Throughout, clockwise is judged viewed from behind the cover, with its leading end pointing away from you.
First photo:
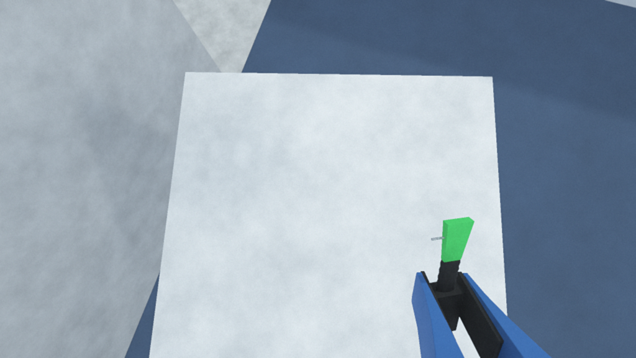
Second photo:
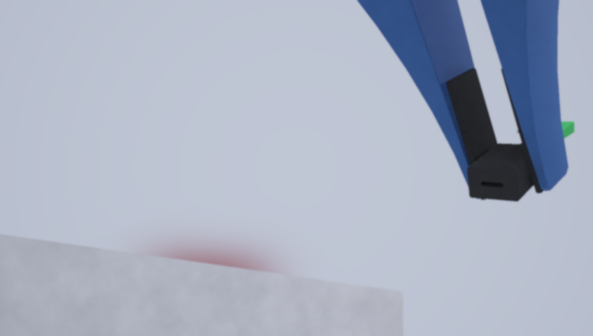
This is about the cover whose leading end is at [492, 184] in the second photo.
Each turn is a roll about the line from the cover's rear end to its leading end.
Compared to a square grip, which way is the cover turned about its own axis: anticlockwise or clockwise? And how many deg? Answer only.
Anticlockwise, 12°
